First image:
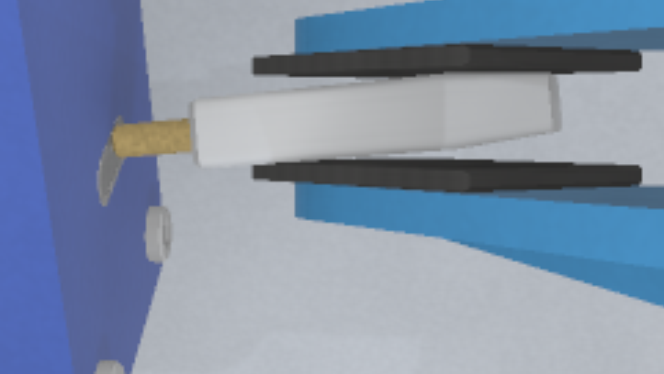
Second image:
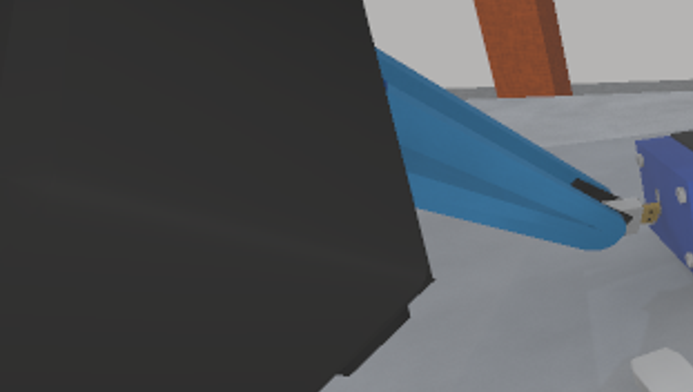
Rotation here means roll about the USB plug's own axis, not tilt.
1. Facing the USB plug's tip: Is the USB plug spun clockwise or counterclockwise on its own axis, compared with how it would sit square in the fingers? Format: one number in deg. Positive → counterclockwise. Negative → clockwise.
0
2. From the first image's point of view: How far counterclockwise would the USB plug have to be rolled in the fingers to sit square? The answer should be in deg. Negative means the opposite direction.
0
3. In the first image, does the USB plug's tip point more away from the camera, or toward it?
Away
